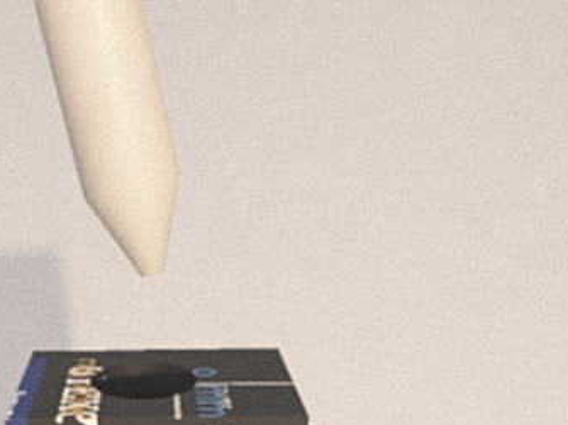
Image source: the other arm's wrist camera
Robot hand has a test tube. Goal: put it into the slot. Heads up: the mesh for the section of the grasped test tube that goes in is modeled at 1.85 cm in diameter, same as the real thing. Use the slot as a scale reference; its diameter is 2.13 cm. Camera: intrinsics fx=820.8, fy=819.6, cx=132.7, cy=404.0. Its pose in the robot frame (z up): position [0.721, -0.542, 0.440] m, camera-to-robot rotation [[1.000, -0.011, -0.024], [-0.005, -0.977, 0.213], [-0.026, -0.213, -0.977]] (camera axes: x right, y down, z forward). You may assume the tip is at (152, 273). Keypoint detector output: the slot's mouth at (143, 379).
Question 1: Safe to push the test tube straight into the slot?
No. Swing the test tube's tail end 13° to the right and 4° nearer to the camera, pivoting on its tip. Move the test tube 2.0 mm to the left and 2.9 mm nearer to the camera. Then guide it straight in.

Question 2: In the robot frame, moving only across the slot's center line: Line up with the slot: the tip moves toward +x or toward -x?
-x

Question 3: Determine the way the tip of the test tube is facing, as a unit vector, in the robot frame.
[0.22, -0.84, -0.49]

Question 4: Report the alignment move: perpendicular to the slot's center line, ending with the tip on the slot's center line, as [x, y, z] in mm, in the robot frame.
[-2.0, -1.6, 2.4]

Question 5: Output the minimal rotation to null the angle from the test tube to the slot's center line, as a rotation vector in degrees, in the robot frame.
[4, 7, -10]
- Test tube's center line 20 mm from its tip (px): (127, 167)
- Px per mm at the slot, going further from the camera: 1.8
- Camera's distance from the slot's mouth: 16.2 cm
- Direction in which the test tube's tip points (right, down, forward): [0.24, 0.93, 0.29]
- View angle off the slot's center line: 69°
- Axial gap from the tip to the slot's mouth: 20.7 mm
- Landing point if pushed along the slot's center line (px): (153, 374)
